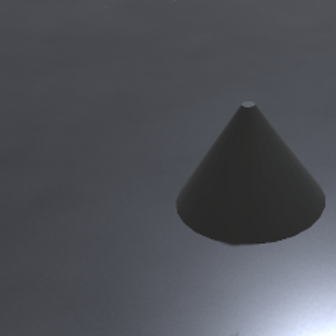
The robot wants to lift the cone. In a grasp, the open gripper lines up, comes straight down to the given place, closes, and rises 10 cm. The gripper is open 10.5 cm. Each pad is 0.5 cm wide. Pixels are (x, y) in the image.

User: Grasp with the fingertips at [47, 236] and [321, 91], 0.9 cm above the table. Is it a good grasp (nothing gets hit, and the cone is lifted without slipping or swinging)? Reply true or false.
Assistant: false
